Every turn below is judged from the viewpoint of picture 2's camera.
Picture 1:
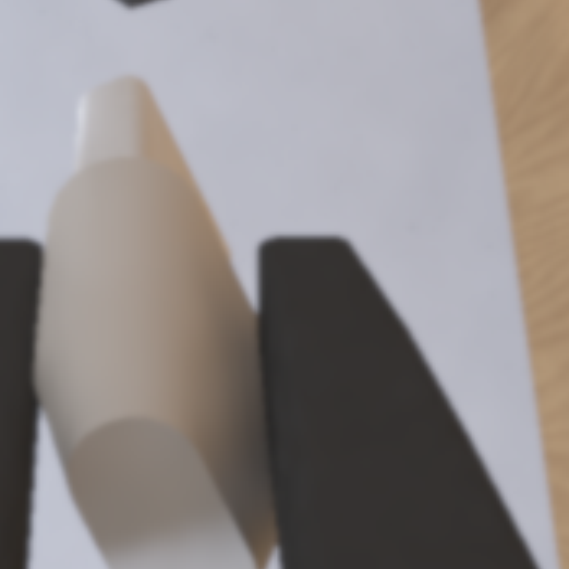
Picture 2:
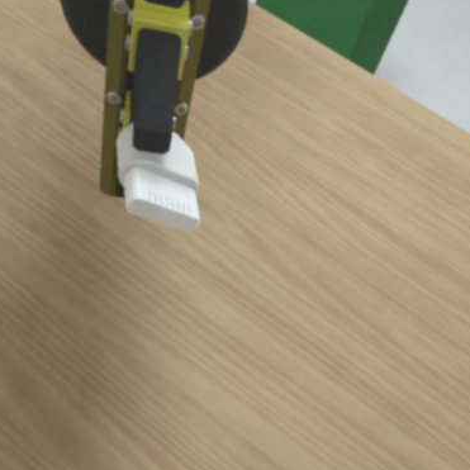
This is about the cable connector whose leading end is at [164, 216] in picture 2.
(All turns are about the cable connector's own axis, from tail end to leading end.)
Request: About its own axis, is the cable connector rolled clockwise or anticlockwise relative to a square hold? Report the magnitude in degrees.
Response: clockwise, 24 degrees

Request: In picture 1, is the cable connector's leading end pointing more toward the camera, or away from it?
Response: away

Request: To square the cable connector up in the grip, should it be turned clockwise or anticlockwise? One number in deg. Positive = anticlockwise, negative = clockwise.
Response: +24
